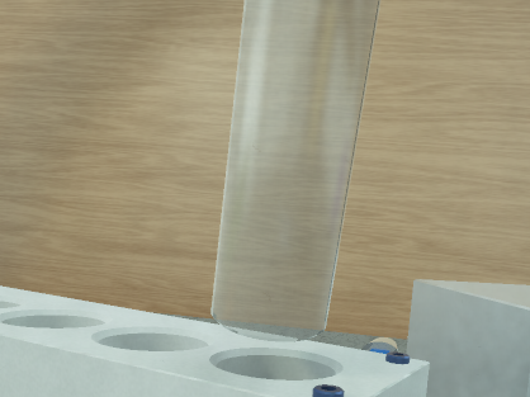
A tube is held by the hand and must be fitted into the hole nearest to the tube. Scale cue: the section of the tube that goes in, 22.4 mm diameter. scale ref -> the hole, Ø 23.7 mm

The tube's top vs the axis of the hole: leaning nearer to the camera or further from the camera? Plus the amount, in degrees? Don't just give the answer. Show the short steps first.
If it were straight, the tube would be seen about 80° from end-on
It's seen about 71° from end-on
Its top leans 80 - 71 = 9° nearer to the camera, so its tip points further from the camera
Answer: nearer, 9°
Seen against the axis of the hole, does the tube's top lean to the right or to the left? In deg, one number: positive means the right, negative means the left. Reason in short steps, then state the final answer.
Tip at [268, 322]
50 mm back along its center line: [306, 46]
If it were straight, that would be at [287, 53]
The difference has a component of 18.5 px to the right
At about 5.68 px/mm, that's 18.5 / 5.68 = 3.3 mm
Its top leans asin(3.3 / 50) = 4° that way, so its tip points to the left
Answer: 4
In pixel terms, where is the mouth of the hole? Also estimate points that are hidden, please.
[276, 362]
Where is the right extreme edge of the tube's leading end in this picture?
[319, 328]
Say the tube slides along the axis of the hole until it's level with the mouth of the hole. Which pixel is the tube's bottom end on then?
[265, 362]
